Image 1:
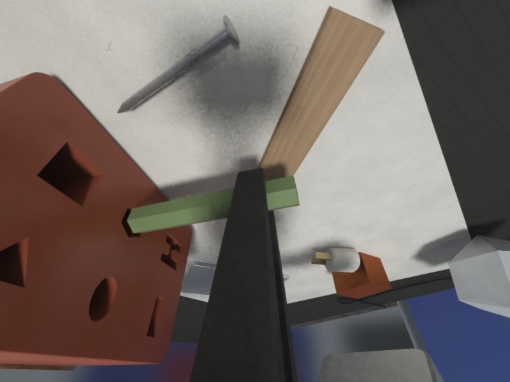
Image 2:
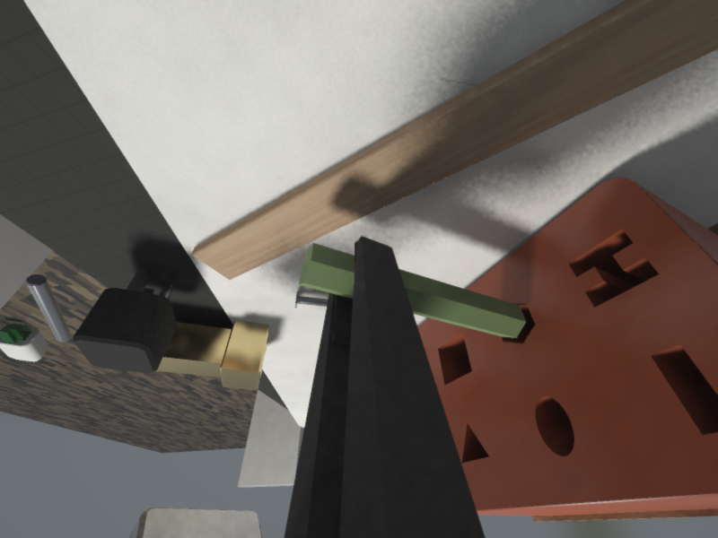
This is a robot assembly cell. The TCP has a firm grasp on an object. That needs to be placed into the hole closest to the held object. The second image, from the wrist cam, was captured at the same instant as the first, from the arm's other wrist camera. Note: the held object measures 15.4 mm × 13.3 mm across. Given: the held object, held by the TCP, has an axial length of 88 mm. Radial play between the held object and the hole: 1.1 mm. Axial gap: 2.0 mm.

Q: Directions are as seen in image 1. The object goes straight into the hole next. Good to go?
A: Yes. It's lined up and straight, so slide it straight in.
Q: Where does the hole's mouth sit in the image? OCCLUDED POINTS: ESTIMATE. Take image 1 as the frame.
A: [135, 222]
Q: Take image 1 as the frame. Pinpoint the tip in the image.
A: [138, 220]
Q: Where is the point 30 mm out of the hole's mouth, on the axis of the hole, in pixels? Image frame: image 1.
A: [183, 214]
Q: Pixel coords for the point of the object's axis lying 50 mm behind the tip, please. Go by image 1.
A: [220, 205]
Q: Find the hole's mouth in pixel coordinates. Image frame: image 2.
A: [514, 323]
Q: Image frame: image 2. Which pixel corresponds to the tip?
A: [510, 321]
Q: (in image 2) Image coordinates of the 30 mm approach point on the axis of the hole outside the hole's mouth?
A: [458, 305]
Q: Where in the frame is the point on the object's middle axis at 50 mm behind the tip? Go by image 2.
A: [407, 292]
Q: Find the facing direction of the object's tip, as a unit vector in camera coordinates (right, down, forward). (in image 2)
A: [0.91, 0.26, 0.32]
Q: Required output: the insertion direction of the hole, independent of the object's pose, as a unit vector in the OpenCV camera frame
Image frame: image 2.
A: [0.90, 0.29, 0.34]
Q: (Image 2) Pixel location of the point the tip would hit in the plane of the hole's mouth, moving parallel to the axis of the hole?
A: [513, 322]
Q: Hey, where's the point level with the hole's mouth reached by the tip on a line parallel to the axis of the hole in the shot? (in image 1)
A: [134, 221]
